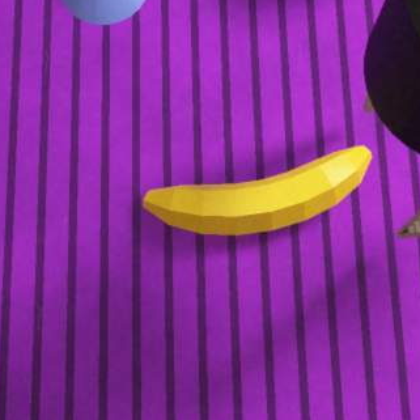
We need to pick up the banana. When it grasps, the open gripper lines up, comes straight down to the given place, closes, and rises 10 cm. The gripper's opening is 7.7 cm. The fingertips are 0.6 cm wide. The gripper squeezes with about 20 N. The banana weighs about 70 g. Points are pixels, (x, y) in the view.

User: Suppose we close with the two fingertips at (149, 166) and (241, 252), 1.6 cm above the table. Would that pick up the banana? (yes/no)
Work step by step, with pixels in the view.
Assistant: Way in: clear.
The fingers overlap it by 1.1 cm from their tips.
They meet a corner or a slope.
That's too steep for friction to hold.
Answer: no
